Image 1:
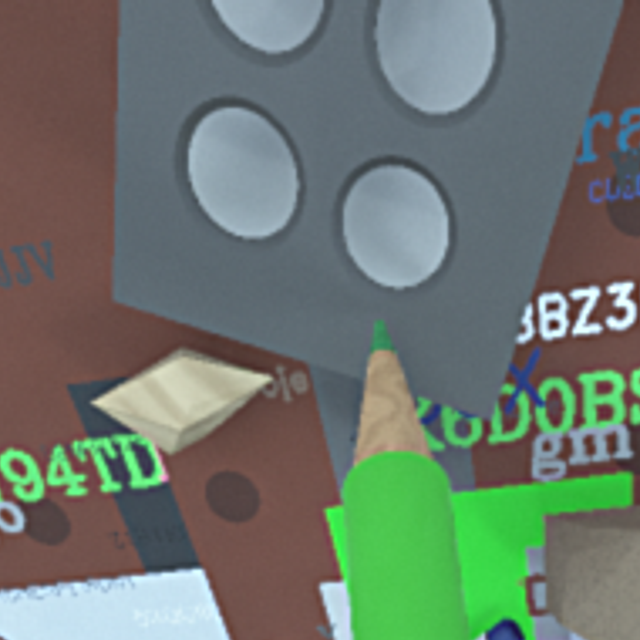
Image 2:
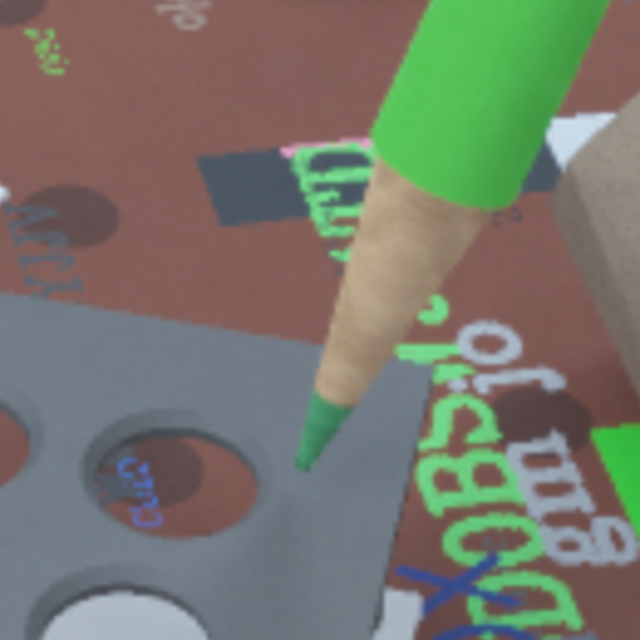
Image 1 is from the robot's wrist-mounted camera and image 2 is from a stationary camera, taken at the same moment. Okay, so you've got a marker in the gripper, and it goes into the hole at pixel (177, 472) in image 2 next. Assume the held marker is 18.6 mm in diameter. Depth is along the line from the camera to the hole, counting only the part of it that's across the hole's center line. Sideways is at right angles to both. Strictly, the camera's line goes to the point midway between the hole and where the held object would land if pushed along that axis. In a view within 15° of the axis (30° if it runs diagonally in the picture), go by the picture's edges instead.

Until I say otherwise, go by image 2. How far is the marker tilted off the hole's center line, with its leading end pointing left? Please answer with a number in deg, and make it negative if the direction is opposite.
+18.3
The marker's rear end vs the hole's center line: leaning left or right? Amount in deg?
right, 18.3°
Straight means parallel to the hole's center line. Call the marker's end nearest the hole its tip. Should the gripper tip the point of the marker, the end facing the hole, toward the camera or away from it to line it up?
Away from it
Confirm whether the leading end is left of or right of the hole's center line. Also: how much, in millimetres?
right, 15.0 mm
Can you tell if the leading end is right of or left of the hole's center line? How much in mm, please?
right, 15.0 mm
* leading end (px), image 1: (379, 323)
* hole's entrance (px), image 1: (394, 232)
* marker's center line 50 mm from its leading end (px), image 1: (399, 518)
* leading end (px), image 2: (301, 467)
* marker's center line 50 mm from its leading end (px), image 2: (463, 122)
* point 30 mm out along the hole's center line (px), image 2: (188, 279)
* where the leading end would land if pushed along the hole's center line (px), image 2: (300, 487)
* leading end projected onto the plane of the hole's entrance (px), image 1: (381, 318)
